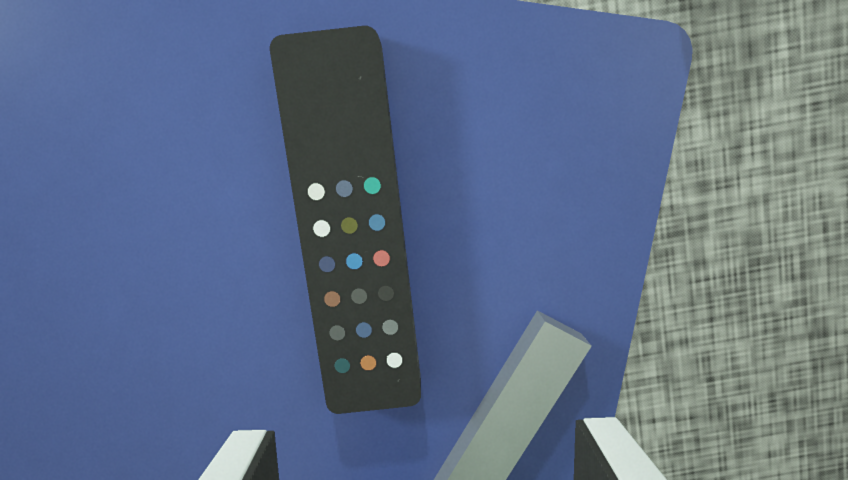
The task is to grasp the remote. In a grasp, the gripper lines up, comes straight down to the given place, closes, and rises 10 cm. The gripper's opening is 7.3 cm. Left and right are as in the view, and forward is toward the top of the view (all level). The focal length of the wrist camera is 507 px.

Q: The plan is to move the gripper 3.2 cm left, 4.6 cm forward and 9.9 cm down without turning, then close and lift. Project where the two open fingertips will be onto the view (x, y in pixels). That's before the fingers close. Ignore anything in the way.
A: [258, 219] and [433, 214]

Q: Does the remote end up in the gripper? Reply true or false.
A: false

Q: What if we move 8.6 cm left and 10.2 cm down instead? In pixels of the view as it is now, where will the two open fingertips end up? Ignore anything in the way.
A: [144, 321] and [310, 316]

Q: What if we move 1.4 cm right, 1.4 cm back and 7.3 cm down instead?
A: [364, 381] and [549, 375]

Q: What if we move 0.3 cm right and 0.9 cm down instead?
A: [299, 445] and [575, 435]

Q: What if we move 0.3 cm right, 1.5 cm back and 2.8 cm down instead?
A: [316, 453] and [553, 444]

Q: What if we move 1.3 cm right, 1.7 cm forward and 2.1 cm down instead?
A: [340, 363] and [598, 354]

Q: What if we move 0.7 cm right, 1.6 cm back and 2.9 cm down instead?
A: [330, 451] and [565, 442]
